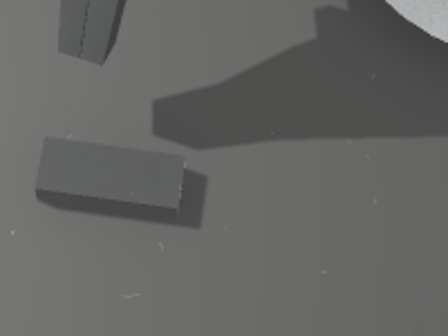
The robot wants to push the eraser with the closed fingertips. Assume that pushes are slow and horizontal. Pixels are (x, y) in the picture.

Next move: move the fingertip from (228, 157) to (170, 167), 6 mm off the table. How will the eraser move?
It slides along with almost no turn.

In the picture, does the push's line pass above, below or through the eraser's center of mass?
Through it

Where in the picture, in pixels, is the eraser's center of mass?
(110, 178)
